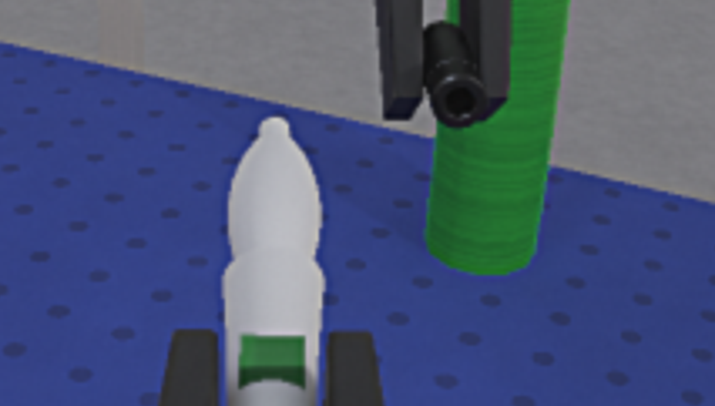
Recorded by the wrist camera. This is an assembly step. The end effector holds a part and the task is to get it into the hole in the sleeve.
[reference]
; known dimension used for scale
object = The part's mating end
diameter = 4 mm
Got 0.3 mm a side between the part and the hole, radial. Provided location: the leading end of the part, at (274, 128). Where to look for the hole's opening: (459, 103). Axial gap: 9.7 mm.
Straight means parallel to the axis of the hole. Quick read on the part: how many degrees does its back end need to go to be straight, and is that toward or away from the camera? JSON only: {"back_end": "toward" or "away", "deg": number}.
{"back_end": "toward", "deg": 10}

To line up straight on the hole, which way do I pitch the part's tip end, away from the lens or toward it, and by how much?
Away from the lens, 10°
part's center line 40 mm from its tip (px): (272, 339)
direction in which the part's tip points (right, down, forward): [0.06, -0.57, 0.82]
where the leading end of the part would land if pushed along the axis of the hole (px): (275, 100)
